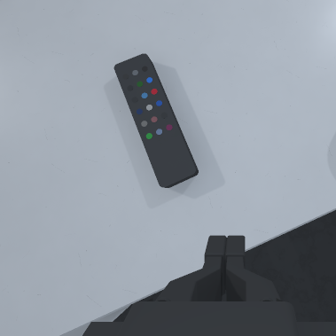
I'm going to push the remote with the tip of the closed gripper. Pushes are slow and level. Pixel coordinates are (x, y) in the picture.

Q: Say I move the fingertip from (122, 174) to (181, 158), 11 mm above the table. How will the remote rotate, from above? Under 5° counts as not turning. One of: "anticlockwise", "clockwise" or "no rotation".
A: anticlockwise
